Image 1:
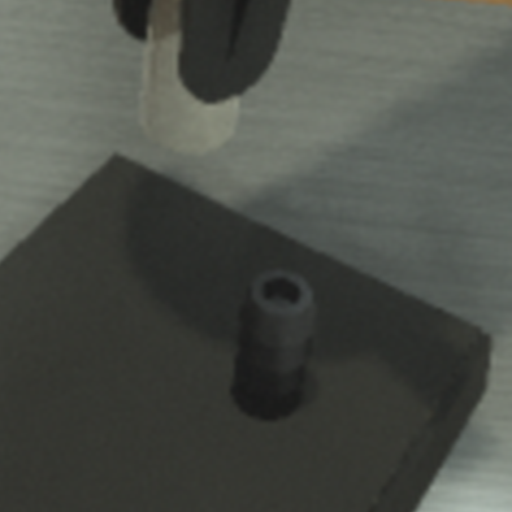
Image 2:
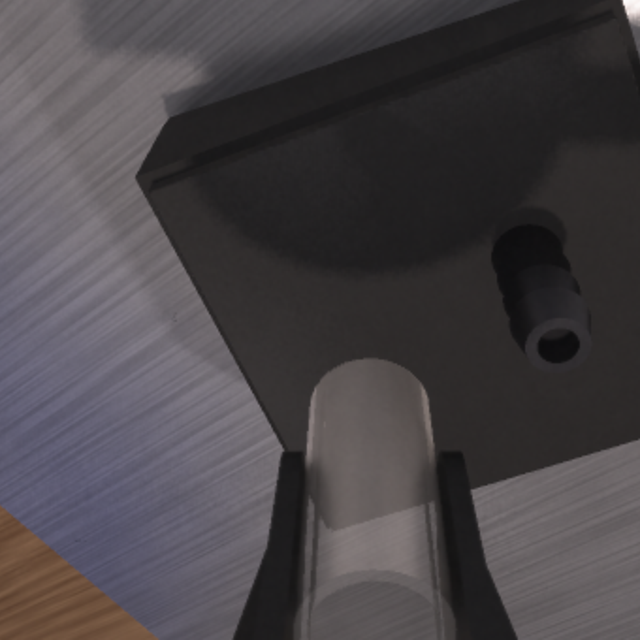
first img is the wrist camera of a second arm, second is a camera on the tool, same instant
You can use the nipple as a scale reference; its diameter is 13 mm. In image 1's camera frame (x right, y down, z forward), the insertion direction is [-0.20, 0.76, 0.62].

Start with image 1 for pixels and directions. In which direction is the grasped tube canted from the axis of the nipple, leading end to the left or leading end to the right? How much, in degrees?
2 degrees left
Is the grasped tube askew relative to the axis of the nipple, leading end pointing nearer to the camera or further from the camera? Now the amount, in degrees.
1 degree nearer
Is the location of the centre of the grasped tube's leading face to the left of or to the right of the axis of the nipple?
left
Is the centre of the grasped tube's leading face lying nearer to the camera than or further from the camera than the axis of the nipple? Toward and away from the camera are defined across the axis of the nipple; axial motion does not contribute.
further
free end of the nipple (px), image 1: (281, 292)
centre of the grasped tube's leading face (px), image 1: (187, 123)
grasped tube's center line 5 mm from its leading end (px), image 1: (190, 99)
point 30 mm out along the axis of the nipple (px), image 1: (302, 156)
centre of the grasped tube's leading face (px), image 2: (369, 407)
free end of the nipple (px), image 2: (558, 345)
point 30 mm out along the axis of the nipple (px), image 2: (611, 497)
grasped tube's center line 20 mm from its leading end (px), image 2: (372, 519)
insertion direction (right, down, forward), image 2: [0.00, -0.37, 0.93]
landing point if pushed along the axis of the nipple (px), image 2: (368, 341)
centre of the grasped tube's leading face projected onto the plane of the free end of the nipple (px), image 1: (182, 187)
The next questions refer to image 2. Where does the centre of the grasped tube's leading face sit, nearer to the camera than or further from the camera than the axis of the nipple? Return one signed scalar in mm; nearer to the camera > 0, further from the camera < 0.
6.4
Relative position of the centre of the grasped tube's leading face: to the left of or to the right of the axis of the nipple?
left
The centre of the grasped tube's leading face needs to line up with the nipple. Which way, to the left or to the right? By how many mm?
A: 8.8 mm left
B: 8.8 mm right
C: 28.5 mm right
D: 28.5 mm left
C
